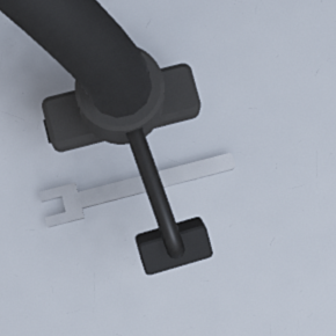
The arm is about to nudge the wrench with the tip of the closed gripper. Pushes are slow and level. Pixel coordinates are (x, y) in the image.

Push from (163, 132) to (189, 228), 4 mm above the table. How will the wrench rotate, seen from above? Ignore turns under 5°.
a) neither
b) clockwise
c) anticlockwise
b
